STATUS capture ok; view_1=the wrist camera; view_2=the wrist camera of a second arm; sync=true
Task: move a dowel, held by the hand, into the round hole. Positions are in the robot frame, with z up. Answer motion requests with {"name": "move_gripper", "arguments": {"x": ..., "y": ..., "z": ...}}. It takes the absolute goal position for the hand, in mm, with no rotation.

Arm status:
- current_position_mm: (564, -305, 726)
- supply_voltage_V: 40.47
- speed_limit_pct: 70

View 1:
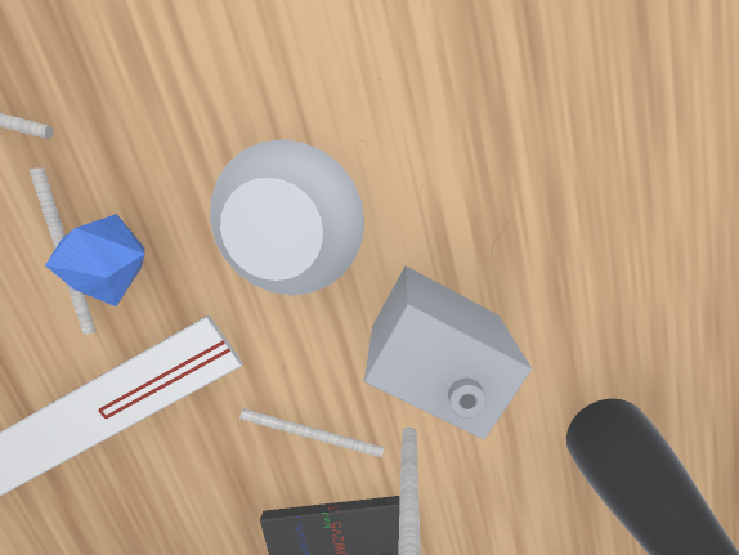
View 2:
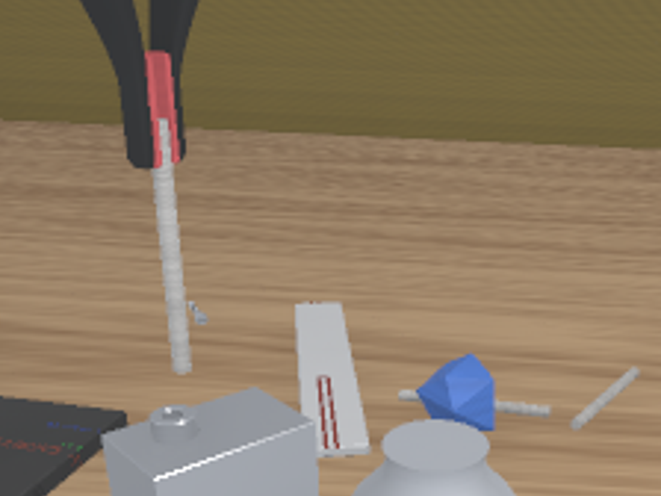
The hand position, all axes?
(564, -305, 726)
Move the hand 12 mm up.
{"name": "move_gripper", "arguments": {"x": 564, "y": -305, "z": 738}}
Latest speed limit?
70%
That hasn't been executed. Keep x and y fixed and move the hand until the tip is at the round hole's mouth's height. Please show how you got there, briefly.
Now at (564, -305, 726)
Move by (0, 0, -3)
x: 564 + 0 = 564
y: -305 + 0 = -305
z: 726 - 3 = 723
=> {"name": "move_gripper", "arguments": {"x": 564, "y": -305, "z": 723}}
